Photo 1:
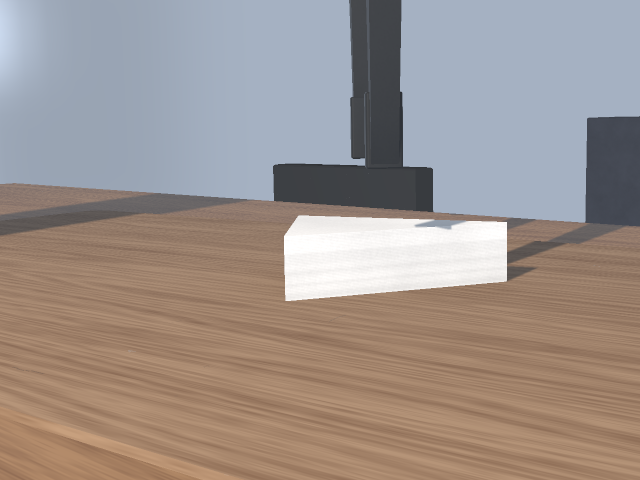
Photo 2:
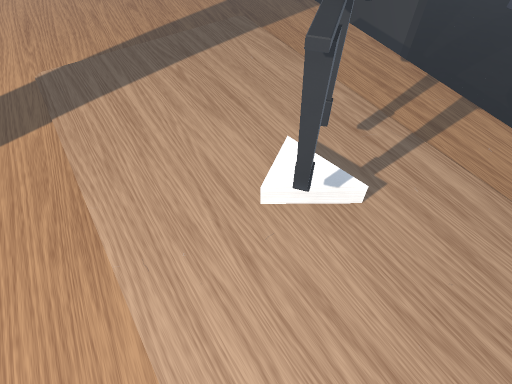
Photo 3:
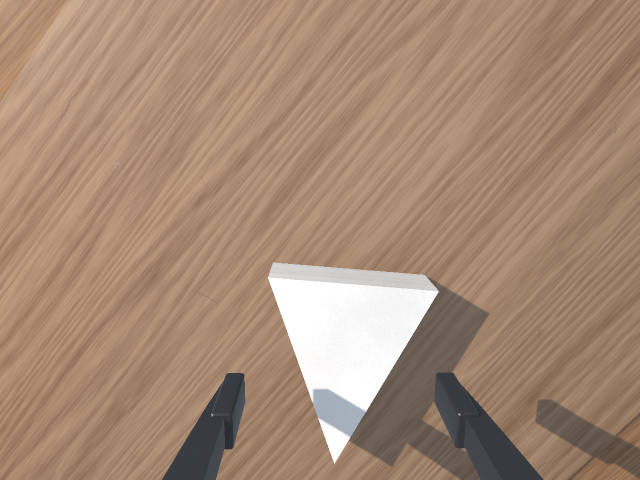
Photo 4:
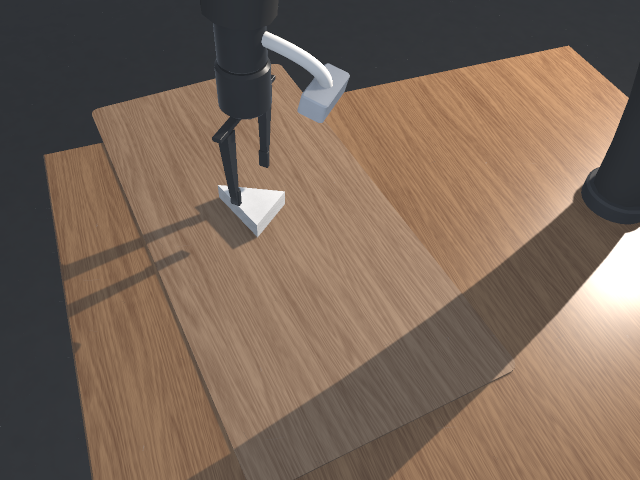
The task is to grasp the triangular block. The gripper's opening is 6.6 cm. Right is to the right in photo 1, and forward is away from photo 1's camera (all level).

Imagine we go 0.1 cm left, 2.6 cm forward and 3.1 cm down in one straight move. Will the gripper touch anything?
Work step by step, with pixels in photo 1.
Path of the gripper's tip: (374, 162) to (367, 238)
Height above the table: 4.5 cm to 1.4 cm
After 3.0 cm, a finger hits the triangular block at (392, 229).
Answer: Yes
